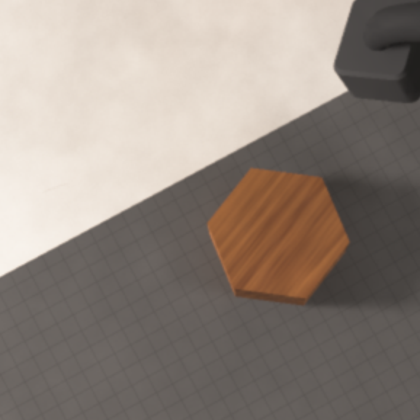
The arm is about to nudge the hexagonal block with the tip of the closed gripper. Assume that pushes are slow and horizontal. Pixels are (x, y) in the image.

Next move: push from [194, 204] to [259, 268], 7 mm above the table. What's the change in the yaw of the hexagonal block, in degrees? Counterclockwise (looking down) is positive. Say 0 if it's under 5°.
37
